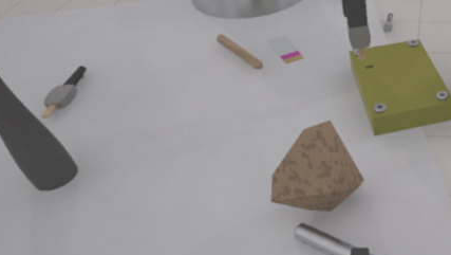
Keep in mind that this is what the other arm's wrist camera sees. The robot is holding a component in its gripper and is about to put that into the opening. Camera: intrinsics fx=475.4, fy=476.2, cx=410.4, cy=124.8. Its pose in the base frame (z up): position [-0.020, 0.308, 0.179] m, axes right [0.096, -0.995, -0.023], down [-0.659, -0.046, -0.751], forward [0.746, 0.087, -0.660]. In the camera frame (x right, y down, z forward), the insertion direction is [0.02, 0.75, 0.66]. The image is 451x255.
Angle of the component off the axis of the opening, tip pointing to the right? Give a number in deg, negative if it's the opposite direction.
1.6
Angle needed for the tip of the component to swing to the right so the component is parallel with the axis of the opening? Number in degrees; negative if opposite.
-1.6
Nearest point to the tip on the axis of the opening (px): (368, 55)
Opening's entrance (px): (369, 66)
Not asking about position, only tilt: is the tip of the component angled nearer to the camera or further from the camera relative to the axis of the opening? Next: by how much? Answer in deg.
Further, 9.1°
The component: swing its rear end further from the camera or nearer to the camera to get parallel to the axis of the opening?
Further
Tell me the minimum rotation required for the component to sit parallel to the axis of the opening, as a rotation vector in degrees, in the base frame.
[0, 9, 0]
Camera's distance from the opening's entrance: 28.7 cm
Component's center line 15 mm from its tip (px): (359, 38)
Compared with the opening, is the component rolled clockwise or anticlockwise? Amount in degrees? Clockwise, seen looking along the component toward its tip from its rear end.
Hard to tell from this view: somewhere between 32.0° clockwise and 29.0° anticlockwise. A closer look or another angle would help.
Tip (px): (362, 58)
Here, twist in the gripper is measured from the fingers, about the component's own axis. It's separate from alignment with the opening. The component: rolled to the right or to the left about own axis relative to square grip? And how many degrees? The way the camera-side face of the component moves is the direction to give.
Hard to tell from this view: somewhere between 11.0° left and 50.0° right. A closer look or another angle would help.
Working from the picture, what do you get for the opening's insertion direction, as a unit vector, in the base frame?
[0.00, 0.00, -1.00]
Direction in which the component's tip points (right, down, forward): [0.03, 0.64, 0.77]
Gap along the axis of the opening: 8.0 mm
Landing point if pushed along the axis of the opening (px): (363, 69)
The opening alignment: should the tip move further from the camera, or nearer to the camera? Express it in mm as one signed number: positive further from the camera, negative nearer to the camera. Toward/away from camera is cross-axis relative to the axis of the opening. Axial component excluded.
2.7
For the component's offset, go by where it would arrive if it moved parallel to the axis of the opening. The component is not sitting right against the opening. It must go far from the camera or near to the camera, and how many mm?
Far from the camera, by 2.7 mm.
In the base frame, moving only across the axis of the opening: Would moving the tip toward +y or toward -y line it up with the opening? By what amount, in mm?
-y, 2.8 mm
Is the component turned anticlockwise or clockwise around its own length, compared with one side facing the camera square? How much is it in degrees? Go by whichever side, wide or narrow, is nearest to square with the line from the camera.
Unclear from this view: somewhere between 18.0° clockwise and 43.0° anticlockwise. I'd look again from closer, or from another side.
